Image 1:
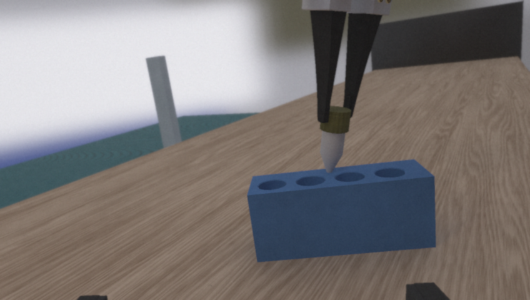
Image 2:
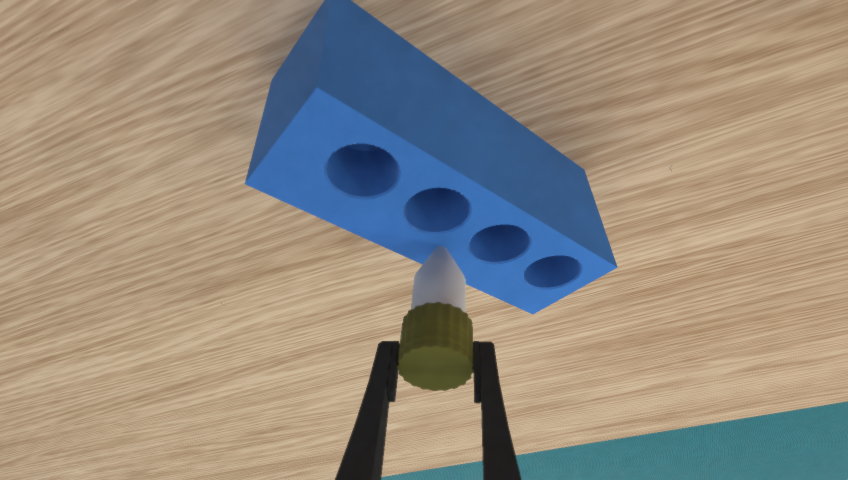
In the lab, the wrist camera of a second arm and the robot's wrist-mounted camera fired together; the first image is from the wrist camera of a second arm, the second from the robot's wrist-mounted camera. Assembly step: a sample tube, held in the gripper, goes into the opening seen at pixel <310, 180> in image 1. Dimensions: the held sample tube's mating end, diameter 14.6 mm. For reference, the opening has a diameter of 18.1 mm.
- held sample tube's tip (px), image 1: [329, 171]
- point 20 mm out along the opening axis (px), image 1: [307, 150]
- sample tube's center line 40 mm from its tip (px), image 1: [336, 112]
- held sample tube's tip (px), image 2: [441, 250]
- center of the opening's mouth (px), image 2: [499, 245]
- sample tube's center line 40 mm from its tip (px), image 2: [435, 361]
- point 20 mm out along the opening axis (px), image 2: [508, 302]
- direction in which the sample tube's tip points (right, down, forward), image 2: [0.06, -0.65, 0.75]
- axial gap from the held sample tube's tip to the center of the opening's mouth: 0.5 mm
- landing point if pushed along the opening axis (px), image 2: [441, 249]
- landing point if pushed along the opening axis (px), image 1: [329, 172]
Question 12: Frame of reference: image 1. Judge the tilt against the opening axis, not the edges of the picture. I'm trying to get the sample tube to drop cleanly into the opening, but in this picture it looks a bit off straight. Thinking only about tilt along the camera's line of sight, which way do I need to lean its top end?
Away from the camera
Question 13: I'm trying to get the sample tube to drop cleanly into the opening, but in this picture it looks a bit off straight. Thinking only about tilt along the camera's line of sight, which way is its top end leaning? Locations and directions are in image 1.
Toward the camera
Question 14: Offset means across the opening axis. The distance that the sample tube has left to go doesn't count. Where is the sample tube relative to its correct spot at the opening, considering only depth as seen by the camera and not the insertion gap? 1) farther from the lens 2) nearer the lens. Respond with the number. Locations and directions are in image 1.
1
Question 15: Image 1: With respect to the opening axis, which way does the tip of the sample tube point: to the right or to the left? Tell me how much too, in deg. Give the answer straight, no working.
left, 11°
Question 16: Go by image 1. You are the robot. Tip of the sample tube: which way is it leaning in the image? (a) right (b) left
b
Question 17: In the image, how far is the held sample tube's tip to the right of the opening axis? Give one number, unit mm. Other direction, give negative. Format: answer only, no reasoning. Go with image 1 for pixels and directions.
12.3
